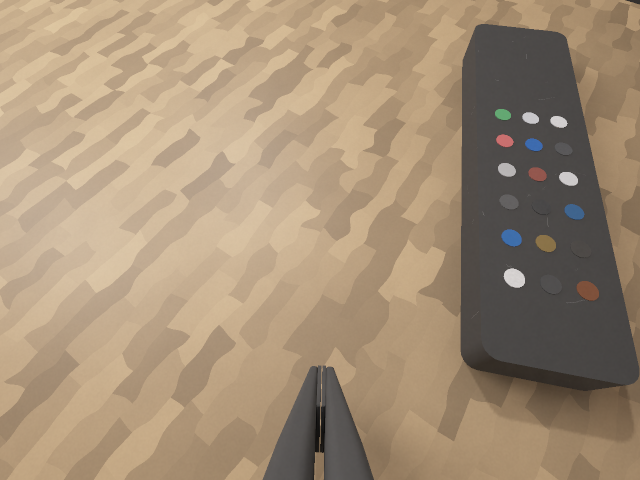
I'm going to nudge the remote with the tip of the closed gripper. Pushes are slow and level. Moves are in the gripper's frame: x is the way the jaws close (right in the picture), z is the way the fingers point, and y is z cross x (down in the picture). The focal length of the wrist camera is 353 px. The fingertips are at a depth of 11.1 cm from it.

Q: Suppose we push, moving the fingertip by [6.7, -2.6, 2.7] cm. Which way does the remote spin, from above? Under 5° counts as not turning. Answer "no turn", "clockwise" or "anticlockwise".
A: anticlockwise
